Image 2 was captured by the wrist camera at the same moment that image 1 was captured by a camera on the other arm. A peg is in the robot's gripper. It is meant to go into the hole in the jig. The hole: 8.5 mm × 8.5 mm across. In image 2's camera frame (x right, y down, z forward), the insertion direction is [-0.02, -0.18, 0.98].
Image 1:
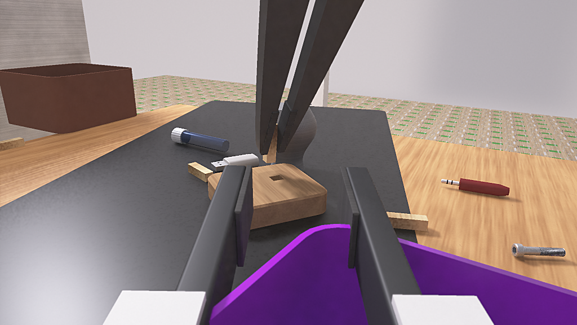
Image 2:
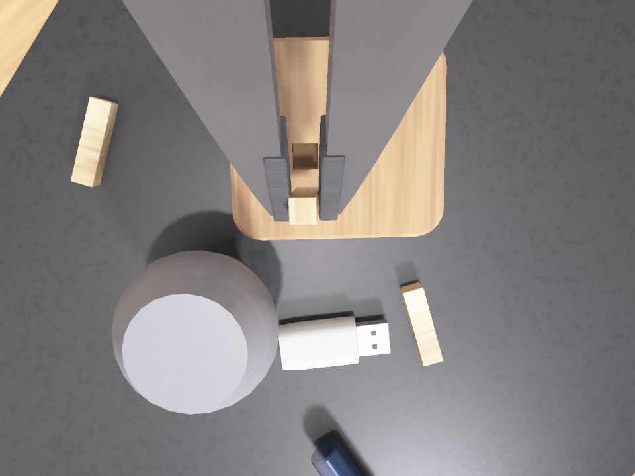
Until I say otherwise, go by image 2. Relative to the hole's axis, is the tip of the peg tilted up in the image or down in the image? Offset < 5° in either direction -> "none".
none

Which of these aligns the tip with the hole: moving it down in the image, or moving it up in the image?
up

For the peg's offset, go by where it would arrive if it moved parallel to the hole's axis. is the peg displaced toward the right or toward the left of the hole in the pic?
toward the right

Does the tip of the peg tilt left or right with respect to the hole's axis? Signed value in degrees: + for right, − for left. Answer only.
3

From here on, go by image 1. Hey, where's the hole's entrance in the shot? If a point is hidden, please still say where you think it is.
(276, 177)

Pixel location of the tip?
(269, 161)

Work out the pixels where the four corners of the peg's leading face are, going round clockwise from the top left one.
(262, 160), (271, 159), (275, 162), (266, 163)

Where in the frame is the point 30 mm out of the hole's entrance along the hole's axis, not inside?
(277, 139)

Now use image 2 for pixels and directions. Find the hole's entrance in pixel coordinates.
(305, 156)

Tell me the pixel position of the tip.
(308, 198)

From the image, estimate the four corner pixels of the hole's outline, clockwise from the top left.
(292, 143), (318, 143), (318, 169), (292, 169)

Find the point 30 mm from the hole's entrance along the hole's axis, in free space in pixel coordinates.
(305, 161)

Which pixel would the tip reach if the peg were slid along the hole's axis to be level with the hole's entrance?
(307, 195)

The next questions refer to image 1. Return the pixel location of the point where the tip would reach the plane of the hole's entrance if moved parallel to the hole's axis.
(269, 172)

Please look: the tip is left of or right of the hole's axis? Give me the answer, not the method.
left

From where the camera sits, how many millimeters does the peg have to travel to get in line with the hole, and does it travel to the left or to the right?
5.8 mm, to the right
